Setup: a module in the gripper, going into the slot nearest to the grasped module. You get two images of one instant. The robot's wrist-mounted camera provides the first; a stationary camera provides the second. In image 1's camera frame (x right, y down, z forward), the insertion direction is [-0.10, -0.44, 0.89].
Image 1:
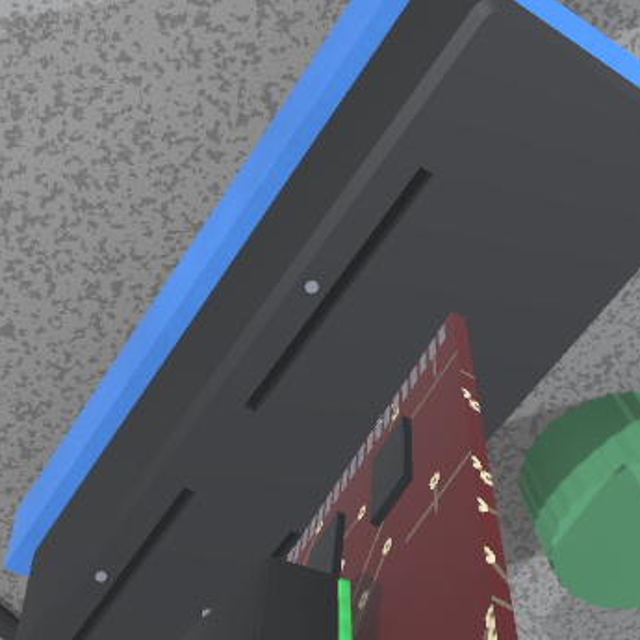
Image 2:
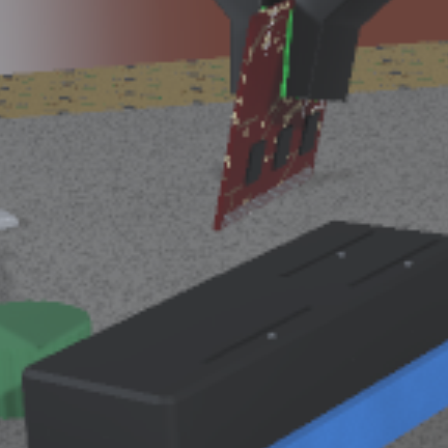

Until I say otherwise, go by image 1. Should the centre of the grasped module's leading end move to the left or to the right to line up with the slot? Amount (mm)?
Right, 3.0 mm
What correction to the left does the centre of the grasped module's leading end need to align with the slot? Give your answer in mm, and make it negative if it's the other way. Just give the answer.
-3.0
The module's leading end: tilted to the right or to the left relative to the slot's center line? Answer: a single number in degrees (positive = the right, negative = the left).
10
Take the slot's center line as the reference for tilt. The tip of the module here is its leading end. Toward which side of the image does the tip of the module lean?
Right
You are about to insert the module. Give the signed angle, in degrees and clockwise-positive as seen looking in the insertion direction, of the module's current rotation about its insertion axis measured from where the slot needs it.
-5°
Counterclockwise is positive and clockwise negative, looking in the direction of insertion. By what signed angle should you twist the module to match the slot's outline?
-5°
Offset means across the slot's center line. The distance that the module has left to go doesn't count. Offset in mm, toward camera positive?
-2.7 mm
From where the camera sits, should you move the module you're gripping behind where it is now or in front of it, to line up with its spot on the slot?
In front
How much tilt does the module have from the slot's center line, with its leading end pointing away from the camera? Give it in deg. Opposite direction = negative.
11
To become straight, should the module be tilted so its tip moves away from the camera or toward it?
It should be tilted so its tip moves toward the camera.
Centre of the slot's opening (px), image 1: [333, 297]
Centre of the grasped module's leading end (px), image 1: [352, 470]
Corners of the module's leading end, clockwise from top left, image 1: [449, 313], [462, 320], [268, 606], [257, 601]
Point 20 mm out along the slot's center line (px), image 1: [353, 376]
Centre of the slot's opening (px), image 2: [258, 333]
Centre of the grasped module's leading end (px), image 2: [263, 203]
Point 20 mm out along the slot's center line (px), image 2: [256, 260]
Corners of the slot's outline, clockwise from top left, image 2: [200, 362], [306, 306], [314, 307], [207, 363]
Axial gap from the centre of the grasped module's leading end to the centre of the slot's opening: 34.1 mm
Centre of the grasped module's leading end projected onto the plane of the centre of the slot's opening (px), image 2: [268, 329]
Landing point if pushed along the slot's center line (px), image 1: [318, 315]
